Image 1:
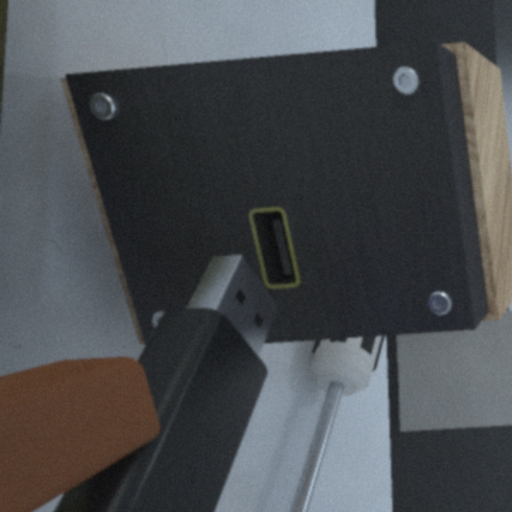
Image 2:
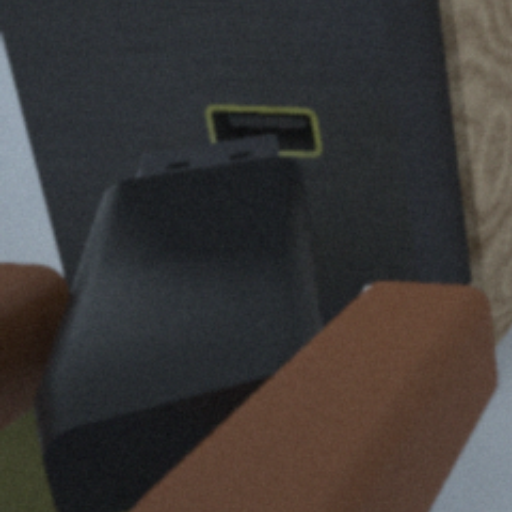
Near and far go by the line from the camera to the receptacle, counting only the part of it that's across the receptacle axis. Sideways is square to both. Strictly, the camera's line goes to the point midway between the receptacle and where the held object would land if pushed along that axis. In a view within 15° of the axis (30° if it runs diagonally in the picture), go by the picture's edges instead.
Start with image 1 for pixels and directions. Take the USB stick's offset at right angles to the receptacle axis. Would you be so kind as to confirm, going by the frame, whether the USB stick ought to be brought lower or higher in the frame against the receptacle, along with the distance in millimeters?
Higher, 3.9 mm
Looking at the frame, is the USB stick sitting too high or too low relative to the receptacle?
Too low
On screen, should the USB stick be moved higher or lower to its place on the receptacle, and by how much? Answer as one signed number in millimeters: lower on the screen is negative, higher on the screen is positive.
+3.9 mm
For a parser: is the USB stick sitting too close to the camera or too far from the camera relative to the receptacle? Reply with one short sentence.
It is too close to the camera.
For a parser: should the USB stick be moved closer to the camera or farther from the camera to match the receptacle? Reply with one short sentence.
It should be moved farther from the camera.
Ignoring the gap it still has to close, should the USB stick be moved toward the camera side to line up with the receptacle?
No
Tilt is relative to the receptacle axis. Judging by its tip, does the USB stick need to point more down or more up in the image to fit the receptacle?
down
